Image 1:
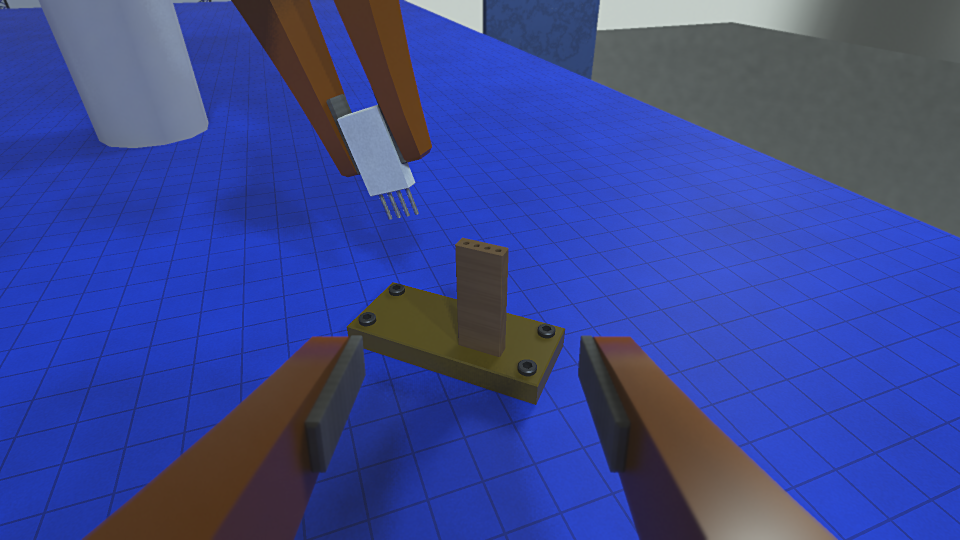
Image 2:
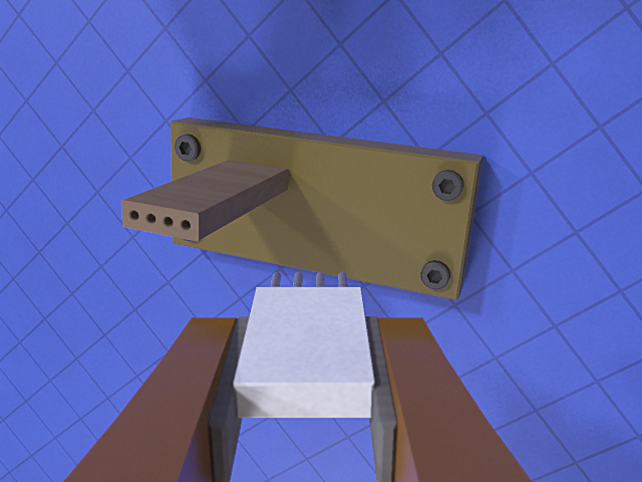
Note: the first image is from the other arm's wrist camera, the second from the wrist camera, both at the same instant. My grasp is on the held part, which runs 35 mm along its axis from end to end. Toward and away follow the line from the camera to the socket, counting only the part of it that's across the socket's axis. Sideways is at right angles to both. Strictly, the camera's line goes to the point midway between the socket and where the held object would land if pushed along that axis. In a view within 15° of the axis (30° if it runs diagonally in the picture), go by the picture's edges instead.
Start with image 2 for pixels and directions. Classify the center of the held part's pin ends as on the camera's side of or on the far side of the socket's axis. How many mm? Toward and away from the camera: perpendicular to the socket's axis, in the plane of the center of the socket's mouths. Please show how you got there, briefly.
Image 2: tip at (309, 275), socket at (159, 220)
Image 1: tip at (403, 216), socket at (481, 246)
Let g be the gap along the axis, d the offset away from image 2's camera, and s the offset downward in image 2
s ≈ 21.4 mm
In image 2 it looks -17.1 mm out along the axis: 0.62 g + 0.78 d - 0.12 s = -17.1
In image 1 it looks -25.3 mm across the axis (right is positive): 0.96 d - 0.26 s = -25.3
Solving: g = 2.4 mm, d = -20.6 mm
Answer: camera's side, 20.6 mm

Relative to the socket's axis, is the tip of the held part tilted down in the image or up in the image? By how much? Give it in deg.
up, 13 degrees

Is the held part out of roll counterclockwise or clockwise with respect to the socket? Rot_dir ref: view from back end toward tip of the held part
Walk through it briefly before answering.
Across its tip, its midline runs from (273, 275) to (346, 275)
Matched to the socket, that would run from (273, 273) to (346, 278)
So it's rolled about 4° counterclockwise
Answer: counterclockwise

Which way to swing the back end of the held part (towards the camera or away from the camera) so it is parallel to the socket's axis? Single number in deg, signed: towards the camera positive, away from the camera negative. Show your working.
Tip at (309, 275)
30 mm back along its center line: (305, 378)
If it were straight, that would be at (218, 364)
The difference has a component of 55.2 px towards the camera
At about 7.02 px/mm, that's 55.2 / 7.02 = 7.9 mm
Its back end leans asin(7.9 / 30) = 15° that way, so its tip points away from the camera
Answer: -15

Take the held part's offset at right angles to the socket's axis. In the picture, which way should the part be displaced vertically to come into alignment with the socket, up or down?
Up

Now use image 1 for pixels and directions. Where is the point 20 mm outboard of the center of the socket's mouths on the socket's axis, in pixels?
(481, 184)

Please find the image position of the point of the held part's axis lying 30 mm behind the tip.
(366, 125)

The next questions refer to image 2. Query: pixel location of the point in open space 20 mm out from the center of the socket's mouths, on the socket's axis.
(81, 256)

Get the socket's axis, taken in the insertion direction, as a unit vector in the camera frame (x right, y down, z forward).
[0.34, -0.30, 0.89]

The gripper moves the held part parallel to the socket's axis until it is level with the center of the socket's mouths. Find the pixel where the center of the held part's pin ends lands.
(314, 271)

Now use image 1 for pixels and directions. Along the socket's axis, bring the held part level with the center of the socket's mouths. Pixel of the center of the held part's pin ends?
(404, 222)

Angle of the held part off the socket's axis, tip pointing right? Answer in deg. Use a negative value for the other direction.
17

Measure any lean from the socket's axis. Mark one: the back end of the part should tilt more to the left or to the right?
right
